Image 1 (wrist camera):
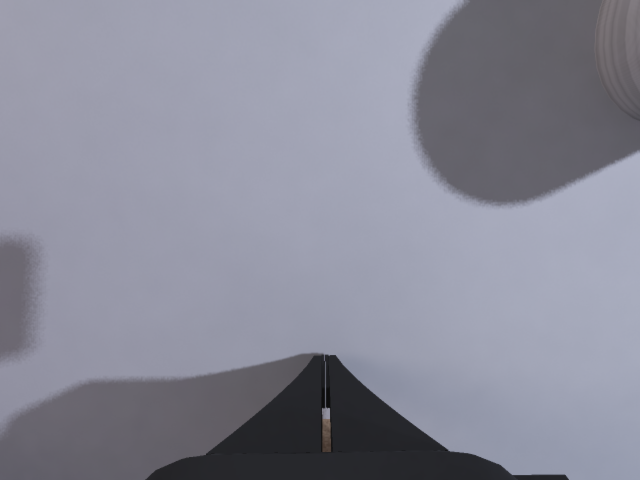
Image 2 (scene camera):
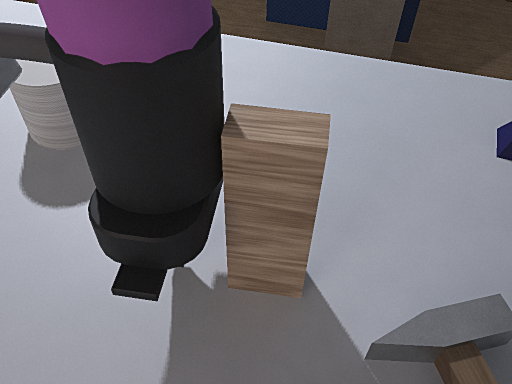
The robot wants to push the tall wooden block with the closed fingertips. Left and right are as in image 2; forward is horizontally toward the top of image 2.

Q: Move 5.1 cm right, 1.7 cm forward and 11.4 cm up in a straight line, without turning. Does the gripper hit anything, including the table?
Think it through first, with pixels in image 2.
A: Path of the gripper's tip: (178, 261) to (266, 97)
Height above the table: 0.4 cm to 11.8 cm
After 0.4 cm, the body of the gripper hits the tall wooden block at (228, 164).
Answer: Yes.
